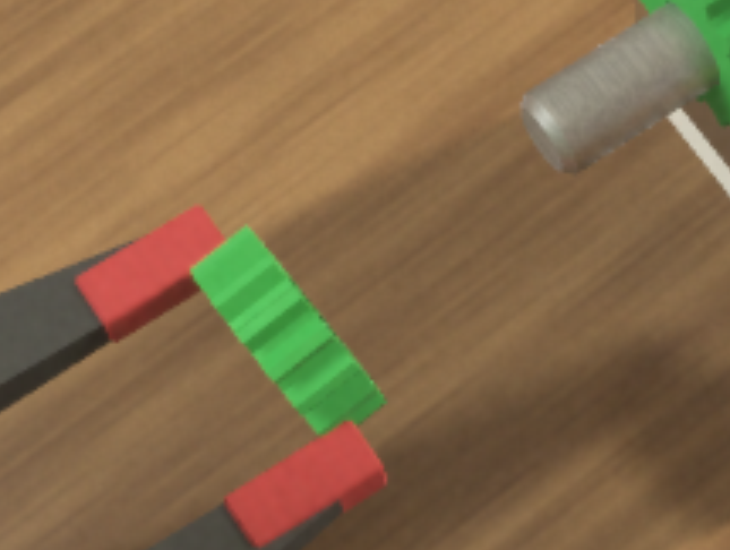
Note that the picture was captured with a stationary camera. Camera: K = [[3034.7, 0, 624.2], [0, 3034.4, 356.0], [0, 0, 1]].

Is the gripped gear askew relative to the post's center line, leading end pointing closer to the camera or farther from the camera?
Closer
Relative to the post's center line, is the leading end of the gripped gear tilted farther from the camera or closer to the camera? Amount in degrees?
Closer, 8.2°
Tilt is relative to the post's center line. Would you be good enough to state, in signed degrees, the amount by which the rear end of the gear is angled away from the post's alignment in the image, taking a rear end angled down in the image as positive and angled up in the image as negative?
+5.8°
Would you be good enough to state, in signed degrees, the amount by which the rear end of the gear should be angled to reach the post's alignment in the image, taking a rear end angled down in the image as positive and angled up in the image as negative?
-5.8°
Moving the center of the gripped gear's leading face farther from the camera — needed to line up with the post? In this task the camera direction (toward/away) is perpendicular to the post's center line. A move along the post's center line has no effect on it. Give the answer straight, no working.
No
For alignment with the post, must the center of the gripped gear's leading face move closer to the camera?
Yes
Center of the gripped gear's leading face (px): (317, 313)
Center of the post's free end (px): (541, 139)
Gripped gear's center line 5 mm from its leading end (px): (285, 338)
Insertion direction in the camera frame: [0.82, -0.54, 0.20]
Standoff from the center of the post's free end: 34.4 mm
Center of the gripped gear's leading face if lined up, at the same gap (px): (309, 286)
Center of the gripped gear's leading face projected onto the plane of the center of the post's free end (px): (544, 169)
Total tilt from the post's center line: 10.0°
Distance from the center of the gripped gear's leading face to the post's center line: 8.6 mm
